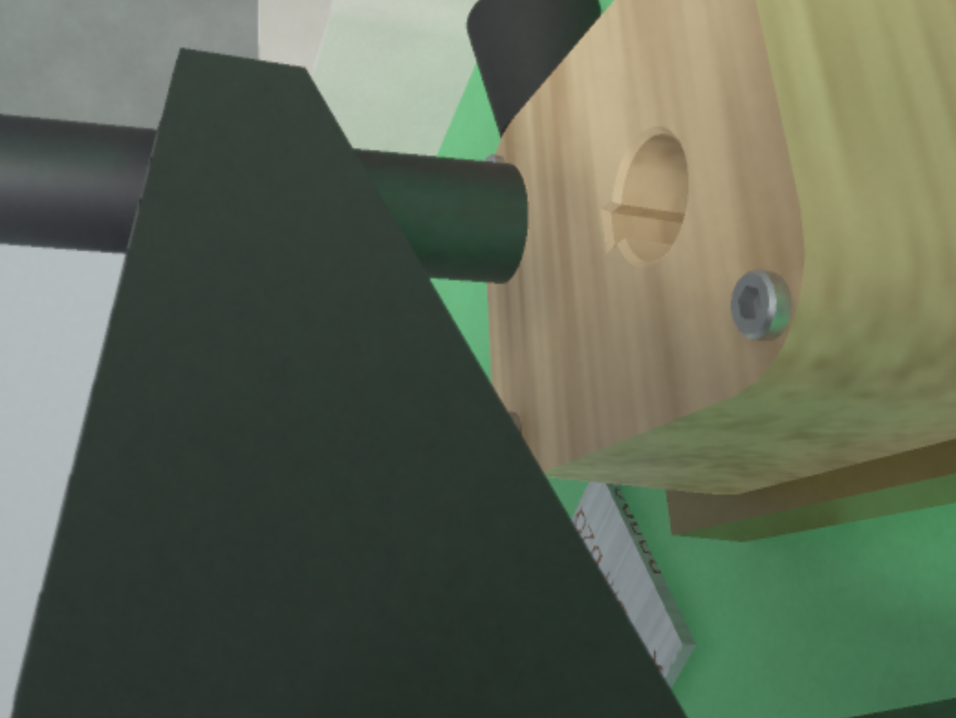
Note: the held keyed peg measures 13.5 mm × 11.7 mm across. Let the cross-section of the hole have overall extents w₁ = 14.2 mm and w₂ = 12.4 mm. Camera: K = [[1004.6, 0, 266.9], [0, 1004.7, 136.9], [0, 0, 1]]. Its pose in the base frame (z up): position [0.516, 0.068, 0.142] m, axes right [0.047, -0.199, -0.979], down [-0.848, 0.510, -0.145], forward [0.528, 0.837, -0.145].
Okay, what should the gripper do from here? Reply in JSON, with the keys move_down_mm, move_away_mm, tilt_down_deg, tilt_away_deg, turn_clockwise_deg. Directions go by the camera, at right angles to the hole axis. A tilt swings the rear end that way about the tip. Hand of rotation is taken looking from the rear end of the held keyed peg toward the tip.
{"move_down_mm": -4.5, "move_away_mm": -2.6, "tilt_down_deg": -3, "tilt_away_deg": 0, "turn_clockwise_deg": 13}
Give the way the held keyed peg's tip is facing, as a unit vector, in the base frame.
[0.04, -0.03, -1.00]
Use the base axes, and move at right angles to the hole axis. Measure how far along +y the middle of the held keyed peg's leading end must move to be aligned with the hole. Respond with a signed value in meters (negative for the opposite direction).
-0.0045
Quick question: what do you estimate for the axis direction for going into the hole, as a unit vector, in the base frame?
[0.00, 0.00, -1.00]
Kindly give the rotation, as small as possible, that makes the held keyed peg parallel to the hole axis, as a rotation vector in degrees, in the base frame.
[2, 2, 0]
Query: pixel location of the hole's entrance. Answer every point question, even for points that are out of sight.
(647, 196)
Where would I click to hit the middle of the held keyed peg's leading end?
(503, 223)
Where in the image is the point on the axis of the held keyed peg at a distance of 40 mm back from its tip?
(85, 186)
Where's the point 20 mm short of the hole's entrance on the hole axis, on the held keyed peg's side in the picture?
(449, 167)
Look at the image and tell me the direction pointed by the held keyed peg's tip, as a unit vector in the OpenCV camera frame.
[0.99, 0.10, 0.14]
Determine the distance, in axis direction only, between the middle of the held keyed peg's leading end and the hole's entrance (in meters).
0.0130 m
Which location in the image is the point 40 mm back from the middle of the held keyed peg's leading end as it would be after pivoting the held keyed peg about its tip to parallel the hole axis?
(88, 164)
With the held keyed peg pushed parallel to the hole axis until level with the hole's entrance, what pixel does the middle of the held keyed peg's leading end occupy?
(628, 240)
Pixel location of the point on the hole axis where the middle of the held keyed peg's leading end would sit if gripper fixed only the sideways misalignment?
(520, 177)
